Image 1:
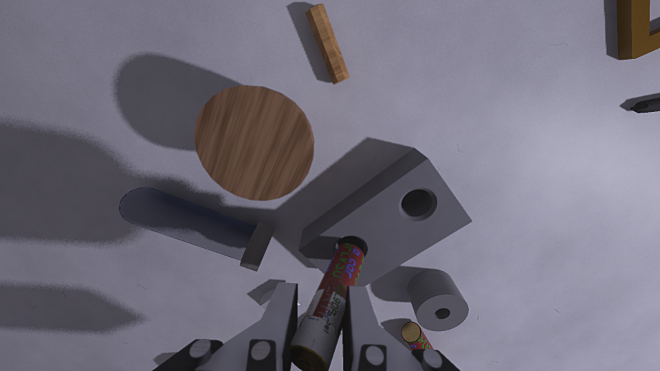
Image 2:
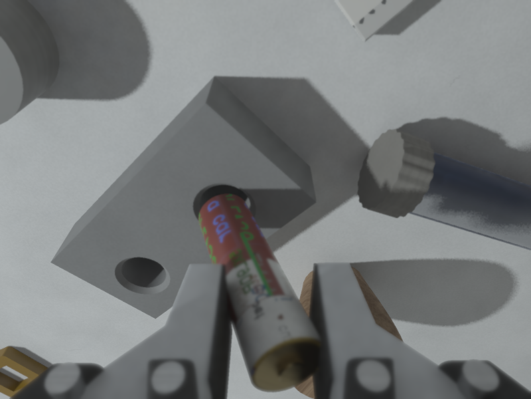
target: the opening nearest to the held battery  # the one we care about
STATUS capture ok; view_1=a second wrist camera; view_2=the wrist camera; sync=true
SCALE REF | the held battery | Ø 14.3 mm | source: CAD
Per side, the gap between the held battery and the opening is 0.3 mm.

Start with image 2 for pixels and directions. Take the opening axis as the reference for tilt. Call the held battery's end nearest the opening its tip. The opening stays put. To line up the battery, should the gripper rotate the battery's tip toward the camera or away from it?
Rotate the tip 8° toward the camera.
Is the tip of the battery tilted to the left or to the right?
The tip is tilted to the left.
